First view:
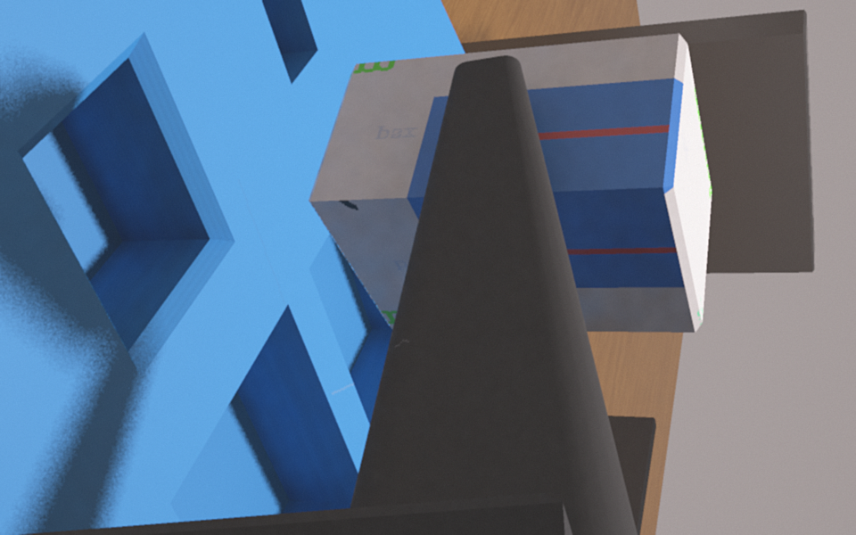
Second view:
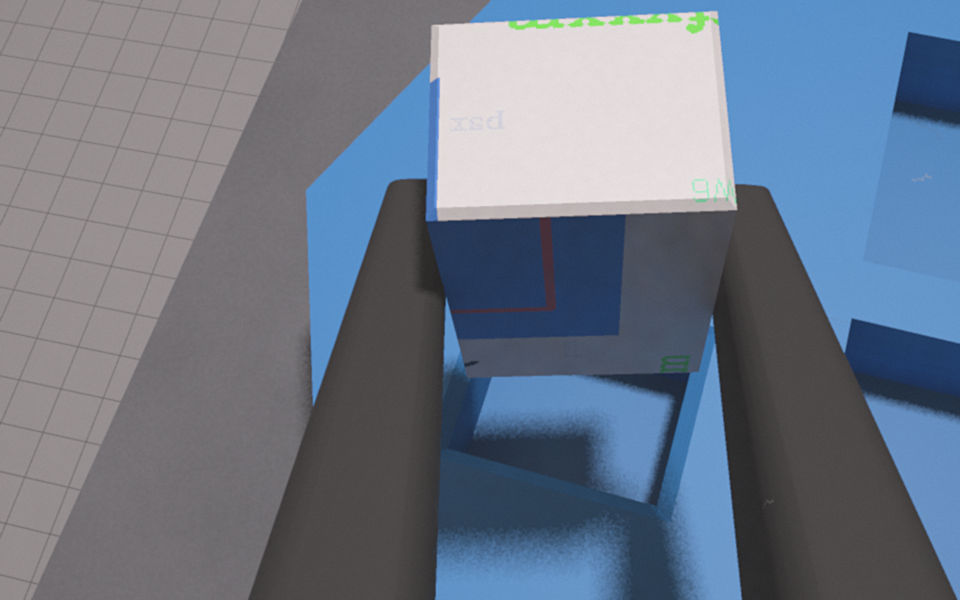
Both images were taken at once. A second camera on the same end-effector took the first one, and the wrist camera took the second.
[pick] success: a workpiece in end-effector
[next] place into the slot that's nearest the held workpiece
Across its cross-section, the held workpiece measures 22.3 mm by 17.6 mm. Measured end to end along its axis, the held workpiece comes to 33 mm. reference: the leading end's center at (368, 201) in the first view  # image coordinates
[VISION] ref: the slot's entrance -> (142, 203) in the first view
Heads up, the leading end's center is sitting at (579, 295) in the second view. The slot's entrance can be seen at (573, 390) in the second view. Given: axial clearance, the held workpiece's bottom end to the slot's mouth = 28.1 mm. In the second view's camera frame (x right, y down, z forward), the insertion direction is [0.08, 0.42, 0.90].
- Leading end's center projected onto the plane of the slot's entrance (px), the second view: (581, 392)

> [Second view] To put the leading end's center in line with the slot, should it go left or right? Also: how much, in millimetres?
0.9 mm left

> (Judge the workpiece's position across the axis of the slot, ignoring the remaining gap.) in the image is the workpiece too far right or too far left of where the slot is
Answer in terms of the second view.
too far right
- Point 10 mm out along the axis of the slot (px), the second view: (572, 360)
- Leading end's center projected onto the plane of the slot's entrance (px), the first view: (146, 210)
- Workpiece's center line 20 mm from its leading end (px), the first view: (555, 194)

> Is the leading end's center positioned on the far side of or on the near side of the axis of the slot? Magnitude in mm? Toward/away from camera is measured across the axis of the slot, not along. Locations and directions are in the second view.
0.3 mm to the near side
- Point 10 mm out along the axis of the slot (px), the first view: (217, 200)
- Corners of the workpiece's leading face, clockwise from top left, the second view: (476, 227), (679, 220), (690, 368), (475, 373)

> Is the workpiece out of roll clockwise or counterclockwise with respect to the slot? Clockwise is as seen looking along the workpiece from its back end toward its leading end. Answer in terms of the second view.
Counterclockwise

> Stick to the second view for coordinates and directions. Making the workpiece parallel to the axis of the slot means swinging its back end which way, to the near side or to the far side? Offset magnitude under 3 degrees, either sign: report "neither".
neither

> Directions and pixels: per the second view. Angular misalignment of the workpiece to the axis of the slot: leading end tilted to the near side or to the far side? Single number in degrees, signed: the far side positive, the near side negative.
0

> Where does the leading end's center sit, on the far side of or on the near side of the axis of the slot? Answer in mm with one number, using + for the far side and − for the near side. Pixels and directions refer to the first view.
0.5
